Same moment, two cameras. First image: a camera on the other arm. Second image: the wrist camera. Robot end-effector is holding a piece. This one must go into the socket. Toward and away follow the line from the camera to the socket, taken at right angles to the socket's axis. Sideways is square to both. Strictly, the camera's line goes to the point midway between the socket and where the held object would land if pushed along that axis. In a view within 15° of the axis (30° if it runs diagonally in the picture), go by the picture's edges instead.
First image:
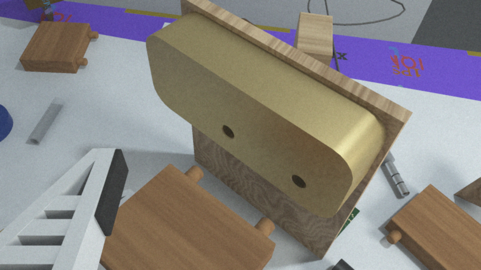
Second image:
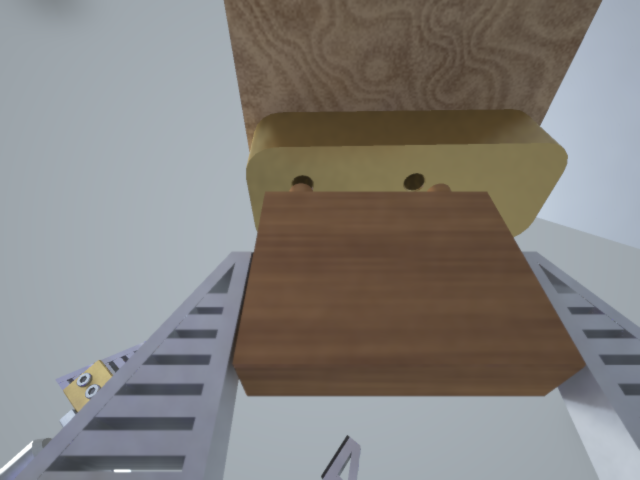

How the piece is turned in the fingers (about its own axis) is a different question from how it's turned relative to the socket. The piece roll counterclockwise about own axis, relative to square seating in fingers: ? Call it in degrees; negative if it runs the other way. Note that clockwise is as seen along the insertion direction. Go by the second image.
0.0

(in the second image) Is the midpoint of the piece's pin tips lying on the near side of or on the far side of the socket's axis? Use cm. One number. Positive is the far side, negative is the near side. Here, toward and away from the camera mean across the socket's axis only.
-1.02

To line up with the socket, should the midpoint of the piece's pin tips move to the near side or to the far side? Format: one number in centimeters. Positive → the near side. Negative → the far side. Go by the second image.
-1.02
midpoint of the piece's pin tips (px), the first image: (232, 195)
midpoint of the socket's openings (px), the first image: (261, 156)
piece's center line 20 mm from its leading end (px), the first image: (201, 227)
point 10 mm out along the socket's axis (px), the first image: (247, 169)
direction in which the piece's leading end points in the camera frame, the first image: [0.62, -0.58, 0.52]
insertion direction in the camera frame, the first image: [0.65, -0.58, 0.50]
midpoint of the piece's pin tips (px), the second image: (369, 192)
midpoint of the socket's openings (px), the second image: (358, 183)
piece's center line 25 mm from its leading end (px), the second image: (380, 255)
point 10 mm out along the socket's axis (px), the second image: (362, 201)
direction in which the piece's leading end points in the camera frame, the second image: [0.00, -0.72, 0.70]
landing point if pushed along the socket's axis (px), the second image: (361, 157)
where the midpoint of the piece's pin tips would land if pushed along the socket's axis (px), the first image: (259, 168)
